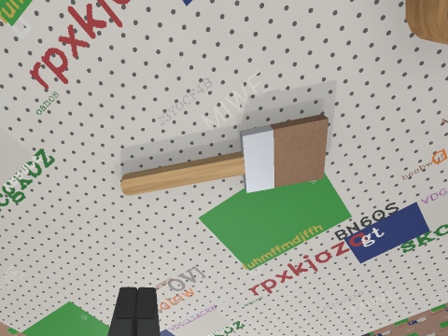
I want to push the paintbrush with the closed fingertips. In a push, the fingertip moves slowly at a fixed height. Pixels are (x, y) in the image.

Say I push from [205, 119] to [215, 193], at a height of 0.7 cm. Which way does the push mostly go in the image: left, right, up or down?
down

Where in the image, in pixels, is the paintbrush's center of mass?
[244, 162]

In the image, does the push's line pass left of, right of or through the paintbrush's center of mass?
Left of it

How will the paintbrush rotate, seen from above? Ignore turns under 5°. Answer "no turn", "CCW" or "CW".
CCW
